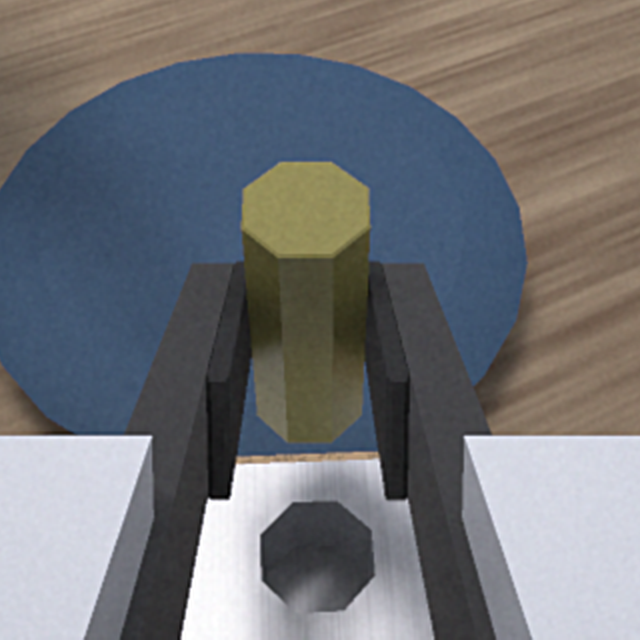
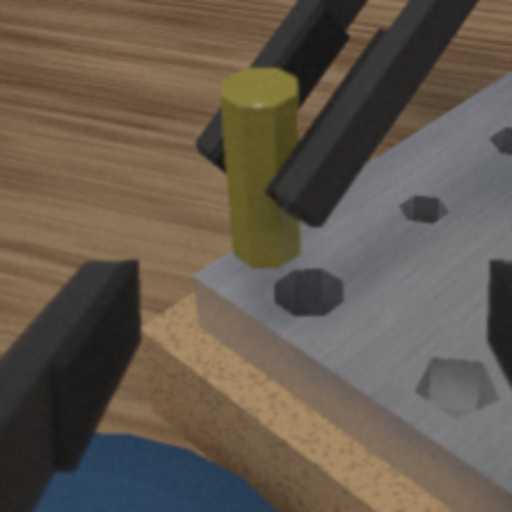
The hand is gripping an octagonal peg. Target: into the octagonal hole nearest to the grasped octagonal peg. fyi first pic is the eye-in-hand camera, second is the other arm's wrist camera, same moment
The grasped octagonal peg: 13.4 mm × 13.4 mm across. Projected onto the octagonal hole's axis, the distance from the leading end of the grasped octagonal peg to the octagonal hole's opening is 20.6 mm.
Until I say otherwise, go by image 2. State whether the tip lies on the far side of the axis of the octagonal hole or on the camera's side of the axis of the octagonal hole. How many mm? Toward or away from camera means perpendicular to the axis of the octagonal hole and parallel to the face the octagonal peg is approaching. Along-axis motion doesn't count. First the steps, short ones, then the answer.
Image 2: tip at [267, 246], octagonal hole at [309, 292]
Image 1: tip at [309, 397], octagonal hole at [317, 554]
Let g be the gap along the axis, d the offset away from image 2's camera, and s the offset to the right in image 2
s ≈ -8.3 mm
In image 2 it looks 9.2 mm out along the axis: 0.74 g + 0.67 d + 0.02 s = 9.2
In image 1 it looks 19.2 mm out along the axis: 0.4 g - 0.6 d - 0.69 s = 19.2
Solving: g = 20.6 mm, d = -8.7 mm
Final answer: 8.7 mm to the camera's side
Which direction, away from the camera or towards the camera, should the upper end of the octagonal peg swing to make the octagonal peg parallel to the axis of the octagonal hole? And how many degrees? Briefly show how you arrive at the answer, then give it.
Tip at [267, 246]
30 mm back along its center line: [261, 120]
If it were straight, that would be at [261, 119]
The difference has a component of 1.0 px towards the camera
At about 2.9 px/mm, that's 1.0 / 2.9 = 0.3 mm
Its upper end leans asin(0.3 / 30) = 1° that way, so its tip points away from the camera
Final answer: 1° away
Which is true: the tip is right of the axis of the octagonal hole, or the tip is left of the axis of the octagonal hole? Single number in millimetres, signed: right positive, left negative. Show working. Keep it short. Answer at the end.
Tip at [267, 246], octagonal hole at [309, 292]
Gap along the axis ≈ 20.6 mm
Pushed straight in, it lands at [271, 321]
Its miss has a component of 38.6 px left
Scale that way ≈ 4.63 px/mm
Offset = 38.6 / 4.63 = 8.3 mm
Final answer: -8.3
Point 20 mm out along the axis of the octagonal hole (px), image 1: [317, 485]
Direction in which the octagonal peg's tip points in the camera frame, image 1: [0.01, 0.70, 0.72]
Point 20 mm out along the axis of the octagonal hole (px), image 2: [307, 220]
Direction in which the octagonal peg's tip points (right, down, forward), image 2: [0.01, 0.81, 0.58]
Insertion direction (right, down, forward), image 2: [0.01, 0.82, 0.57]
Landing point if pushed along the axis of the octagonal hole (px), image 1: [310, 473]
